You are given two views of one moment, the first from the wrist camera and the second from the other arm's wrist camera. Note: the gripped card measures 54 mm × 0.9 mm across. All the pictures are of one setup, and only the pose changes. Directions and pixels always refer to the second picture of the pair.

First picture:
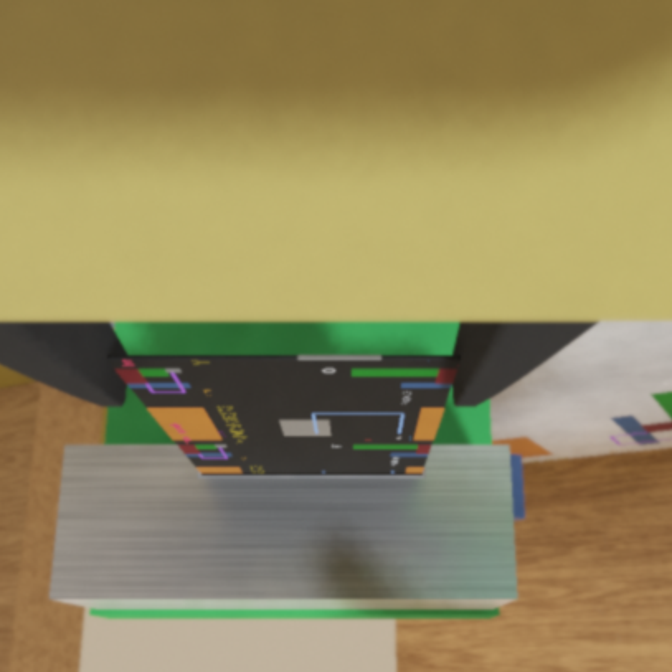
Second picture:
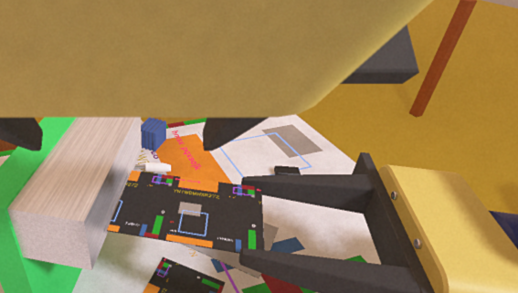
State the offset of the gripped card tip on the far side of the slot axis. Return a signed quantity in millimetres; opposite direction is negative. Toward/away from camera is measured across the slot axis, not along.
0.0
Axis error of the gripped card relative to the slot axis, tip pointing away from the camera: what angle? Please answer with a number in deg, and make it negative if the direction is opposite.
0
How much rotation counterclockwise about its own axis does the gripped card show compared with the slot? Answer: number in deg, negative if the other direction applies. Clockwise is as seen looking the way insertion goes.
0
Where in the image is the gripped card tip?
[120, 197]
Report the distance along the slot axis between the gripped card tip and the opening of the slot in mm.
1.5 mm

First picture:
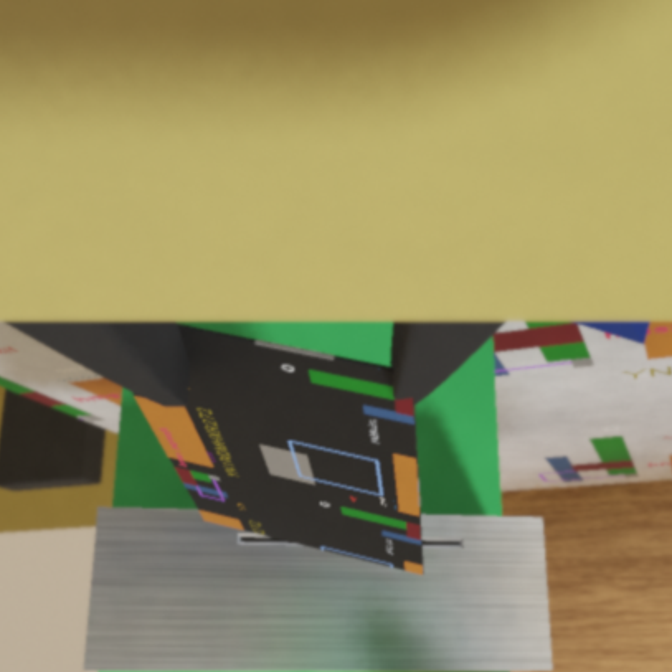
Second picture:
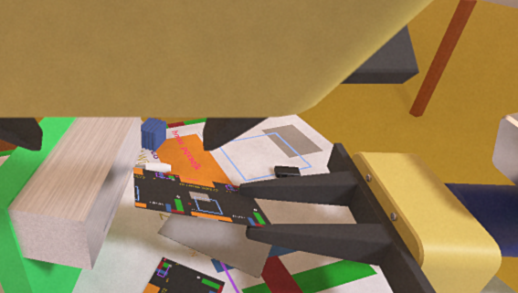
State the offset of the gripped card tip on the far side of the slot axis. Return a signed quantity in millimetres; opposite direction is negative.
6.1
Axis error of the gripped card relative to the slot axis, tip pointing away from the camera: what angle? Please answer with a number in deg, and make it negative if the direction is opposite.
-19
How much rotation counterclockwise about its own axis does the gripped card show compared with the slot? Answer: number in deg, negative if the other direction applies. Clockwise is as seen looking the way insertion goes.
-17
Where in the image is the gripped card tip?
[134, 184]
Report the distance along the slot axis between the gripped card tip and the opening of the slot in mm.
7.6 mm
